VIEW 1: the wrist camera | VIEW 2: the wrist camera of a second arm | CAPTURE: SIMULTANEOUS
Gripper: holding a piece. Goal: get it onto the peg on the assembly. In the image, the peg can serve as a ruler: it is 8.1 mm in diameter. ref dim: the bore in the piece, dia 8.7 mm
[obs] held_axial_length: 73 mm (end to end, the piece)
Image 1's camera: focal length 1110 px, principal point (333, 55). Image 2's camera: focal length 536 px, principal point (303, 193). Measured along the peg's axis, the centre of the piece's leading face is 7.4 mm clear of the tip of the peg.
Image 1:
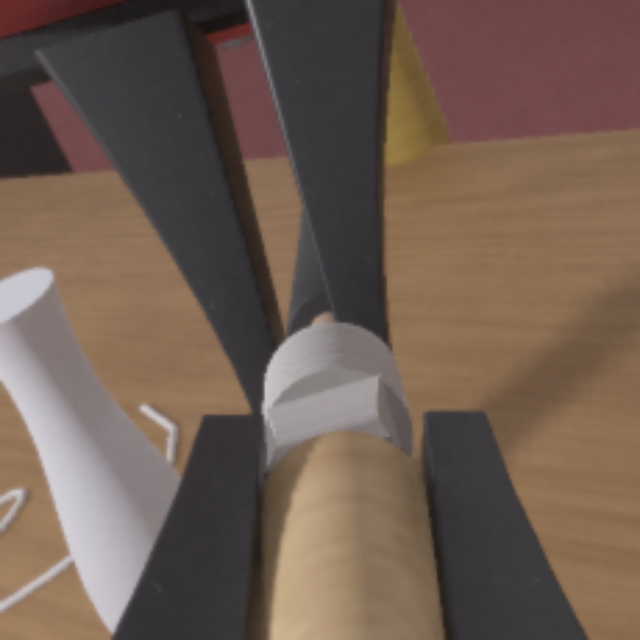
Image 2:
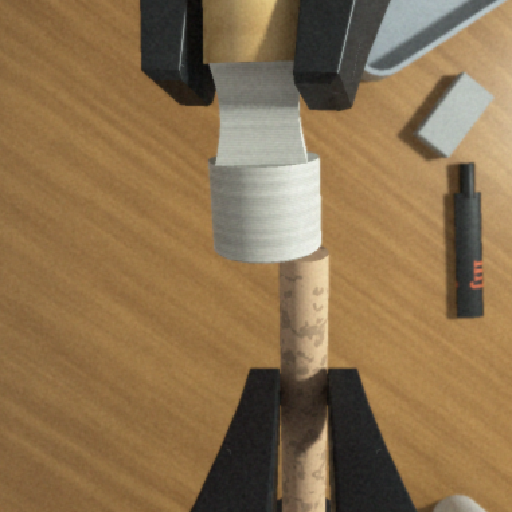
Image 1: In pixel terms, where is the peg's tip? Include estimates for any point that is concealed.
(333, 506)

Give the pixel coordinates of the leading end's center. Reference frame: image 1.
(333, 386)

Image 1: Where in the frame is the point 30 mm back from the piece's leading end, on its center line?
(348, 560)

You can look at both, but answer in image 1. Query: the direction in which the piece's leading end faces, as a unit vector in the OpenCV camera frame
[-0.04, -0.13, 0.99]

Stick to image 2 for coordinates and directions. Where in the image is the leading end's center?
(267, 245)

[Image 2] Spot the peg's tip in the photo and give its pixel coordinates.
(303, 252)

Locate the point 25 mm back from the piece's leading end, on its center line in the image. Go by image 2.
(259, 46)

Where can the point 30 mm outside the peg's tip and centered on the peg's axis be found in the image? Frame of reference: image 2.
(303, 61)

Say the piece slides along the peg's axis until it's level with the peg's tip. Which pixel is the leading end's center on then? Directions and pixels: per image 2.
(268, 297)

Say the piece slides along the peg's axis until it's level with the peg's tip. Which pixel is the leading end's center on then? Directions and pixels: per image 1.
(333, 360)

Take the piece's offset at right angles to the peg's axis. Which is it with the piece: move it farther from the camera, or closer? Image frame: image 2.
Move it farther from the camera, 15.5 mm.

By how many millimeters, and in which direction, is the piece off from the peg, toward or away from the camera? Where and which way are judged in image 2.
15.5 mm toward the camera

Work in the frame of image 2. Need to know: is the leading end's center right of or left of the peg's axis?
Left

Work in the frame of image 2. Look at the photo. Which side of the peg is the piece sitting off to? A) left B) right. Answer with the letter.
A

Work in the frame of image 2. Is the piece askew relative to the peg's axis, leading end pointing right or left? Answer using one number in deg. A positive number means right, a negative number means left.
1

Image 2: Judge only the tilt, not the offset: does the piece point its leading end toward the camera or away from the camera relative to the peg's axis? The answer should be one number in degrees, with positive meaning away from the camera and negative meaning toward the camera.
-3

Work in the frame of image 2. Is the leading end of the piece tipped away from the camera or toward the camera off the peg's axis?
Toward

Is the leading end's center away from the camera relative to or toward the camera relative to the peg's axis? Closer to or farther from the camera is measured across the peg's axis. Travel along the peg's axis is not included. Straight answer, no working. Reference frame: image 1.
Toward

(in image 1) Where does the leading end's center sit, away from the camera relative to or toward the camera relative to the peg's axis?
Toward

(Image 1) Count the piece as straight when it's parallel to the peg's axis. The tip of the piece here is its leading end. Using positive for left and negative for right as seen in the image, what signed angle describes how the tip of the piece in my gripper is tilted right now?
2°
